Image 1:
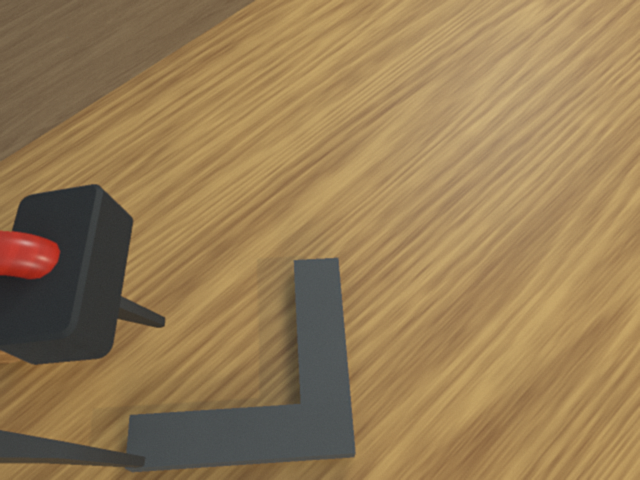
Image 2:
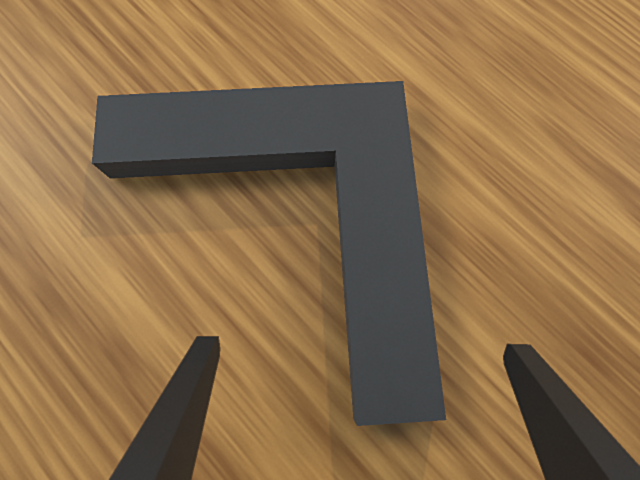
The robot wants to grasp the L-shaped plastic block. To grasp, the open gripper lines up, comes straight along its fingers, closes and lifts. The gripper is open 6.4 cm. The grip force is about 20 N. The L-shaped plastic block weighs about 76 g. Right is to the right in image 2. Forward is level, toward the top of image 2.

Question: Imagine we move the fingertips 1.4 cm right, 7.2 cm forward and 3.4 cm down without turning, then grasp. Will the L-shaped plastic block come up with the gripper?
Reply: No.
